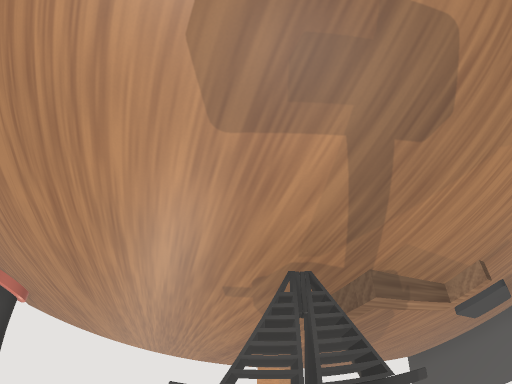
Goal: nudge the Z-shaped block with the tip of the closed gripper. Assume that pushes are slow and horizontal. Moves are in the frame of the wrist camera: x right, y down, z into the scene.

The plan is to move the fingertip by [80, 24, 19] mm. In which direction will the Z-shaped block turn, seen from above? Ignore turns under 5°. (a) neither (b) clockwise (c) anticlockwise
a
